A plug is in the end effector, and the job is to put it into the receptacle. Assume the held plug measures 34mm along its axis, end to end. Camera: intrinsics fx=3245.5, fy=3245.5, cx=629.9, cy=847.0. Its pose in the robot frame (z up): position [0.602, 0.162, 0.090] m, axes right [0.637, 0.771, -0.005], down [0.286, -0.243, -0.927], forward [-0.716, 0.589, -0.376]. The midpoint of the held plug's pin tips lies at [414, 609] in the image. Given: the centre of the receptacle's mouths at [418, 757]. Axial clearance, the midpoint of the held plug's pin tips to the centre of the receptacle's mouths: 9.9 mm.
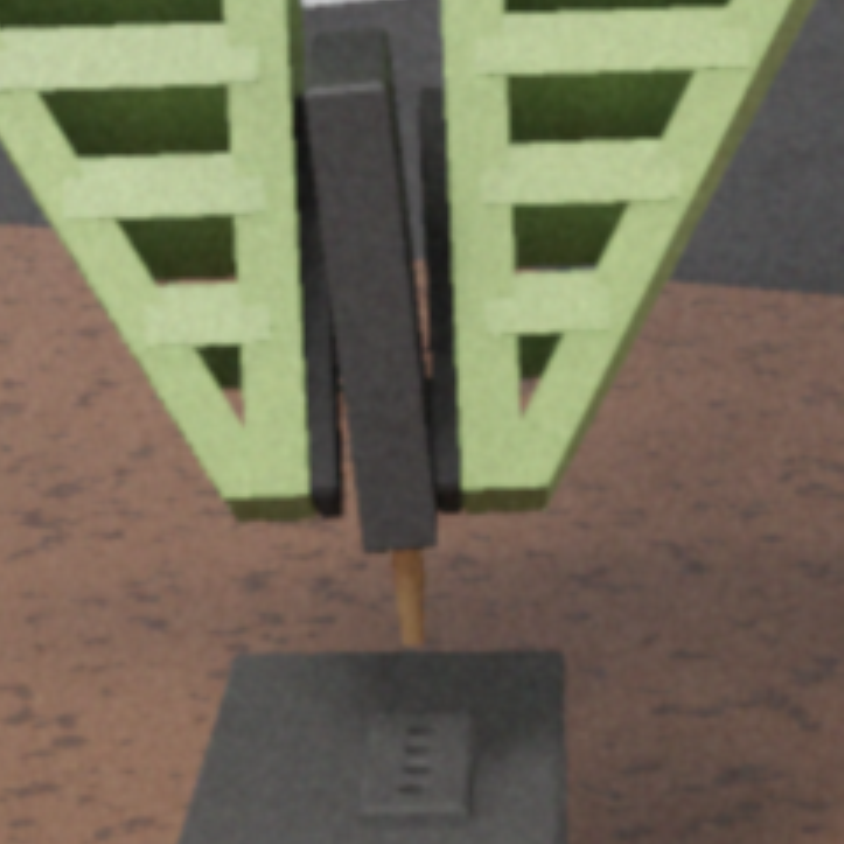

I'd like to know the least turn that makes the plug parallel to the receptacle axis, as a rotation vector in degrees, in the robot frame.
[-6, 0, 0]
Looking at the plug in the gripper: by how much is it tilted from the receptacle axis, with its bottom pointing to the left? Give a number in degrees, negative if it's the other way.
-5
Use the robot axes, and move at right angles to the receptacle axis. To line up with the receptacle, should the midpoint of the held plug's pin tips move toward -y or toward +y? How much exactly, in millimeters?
0 mm
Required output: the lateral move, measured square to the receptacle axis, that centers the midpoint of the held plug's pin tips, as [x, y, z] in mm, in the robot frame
[-0.2, 0.2, 0.0]
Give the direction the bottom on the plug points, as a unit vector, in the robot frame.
[-0.01, 0.11, -0.99]
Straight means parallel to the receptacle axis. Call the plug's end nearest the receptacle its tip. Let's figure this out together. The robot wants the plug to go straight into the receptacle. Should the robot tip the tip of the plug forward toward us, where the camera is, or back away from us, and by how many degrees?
Forward toward us, 4 degrees.
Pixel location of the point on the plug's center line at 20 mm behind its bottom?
[376, 298]
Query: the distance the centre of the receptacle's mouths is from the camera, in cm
20.6 cm
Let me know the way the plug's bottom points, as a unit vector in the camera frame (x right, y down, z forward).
[0.08, 0.89, 0.44]
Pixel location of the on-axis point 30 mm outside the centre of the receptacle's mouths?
[404, 288]
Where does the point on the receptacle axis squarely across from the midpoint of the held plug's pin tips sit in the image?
[414, 608]
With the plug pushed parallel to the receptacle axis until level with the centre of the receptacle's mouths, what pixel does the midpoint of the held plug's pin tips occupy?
[418, 759]
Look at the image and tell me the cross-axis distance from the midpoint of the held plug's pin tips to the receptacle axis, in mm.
0
